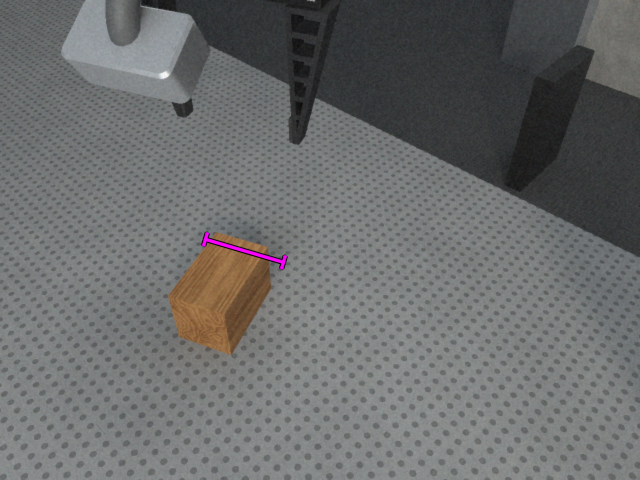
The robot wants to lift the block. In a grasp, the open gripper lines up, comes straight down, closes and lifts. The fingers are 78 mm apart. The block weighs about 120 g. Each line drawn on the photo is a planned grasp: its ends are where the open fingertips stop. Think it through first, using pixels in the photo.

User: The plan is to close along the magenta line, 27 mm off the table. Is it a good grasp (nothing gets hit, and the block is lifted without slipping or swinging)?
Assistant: Open fingertips: (205, 239) and (283, 262)
Way in: clear.
Between the pads: nothing. They close 6 mm to the side of it.
Answer: No
